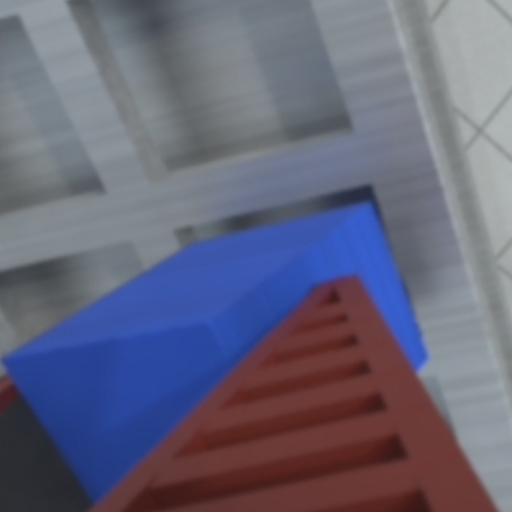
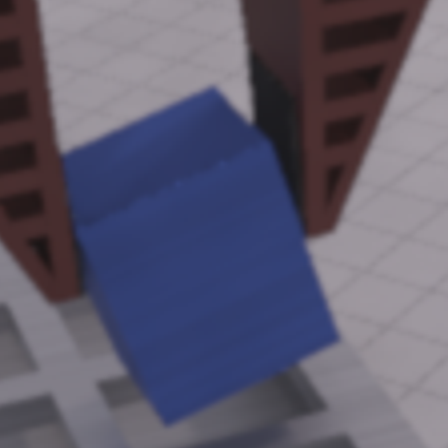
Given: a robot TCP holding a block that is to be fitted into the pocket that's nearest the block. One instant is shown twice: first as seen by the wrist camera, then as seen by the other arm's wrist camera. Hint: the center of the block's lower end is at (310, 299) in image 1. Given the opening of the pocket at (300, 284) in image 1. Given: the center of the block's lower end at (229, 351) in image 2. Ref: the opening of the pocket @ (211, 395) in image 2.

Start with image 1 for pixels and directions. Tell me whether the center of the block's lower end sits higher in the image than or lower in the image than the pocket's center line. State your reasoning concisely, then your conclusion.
Leading end at (310, 299), pocket at (300, 284)
Gap along the axis ≈ 6.6 mm
Pushed straight in, it lands at (324, 280)
Its miss has a component of 4.9 px up in the image
Scale that way ≈ 6.95 px/mm
Offset = 4.9 / 6.95 = 0.7 mm
Answer: Higher
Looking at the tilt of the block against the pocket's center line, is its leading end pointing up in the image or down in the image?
Up
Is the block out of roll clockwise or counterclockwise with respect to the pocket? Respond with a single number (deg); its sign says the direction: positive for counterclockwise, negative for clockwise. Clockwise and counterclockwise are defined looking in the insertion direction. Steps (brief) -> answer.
Across its leading end, its midline runs from (276, 222) to (341, 369)
Matched to the pocket, that would run from (280, 221) to (338, 369)
So it's rolled about 3° counterclockwise
Answer: +3
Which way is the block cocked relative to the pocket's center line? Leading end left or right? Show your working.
Leading end at (310, 299)
30 mm back along its center line: (167, 420)
If it were straight, that would be at (226, 417)
The difference has a component of 63.6 px left
At about 9.64 px/mm, that's 63.6 / 9.64 = 6.6 mm
Its back end leans asin(6.6 / 30) = 13° that way, so its leading end points right
Answer: Right
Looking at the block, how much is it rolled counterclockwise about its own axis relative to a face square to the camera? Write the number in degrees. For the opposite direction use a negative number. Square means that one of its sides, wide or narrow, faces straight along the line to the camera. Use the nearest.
-24
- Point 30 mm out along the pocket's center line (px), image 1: (219, 390)
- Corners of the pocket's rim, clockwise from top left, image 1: (172, 229), (371, 183), (423, 336), (239, 372)
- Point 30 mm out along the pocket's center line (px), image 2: (185, 207)
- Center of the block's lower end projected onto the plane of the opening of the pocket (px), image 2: (234, 390)
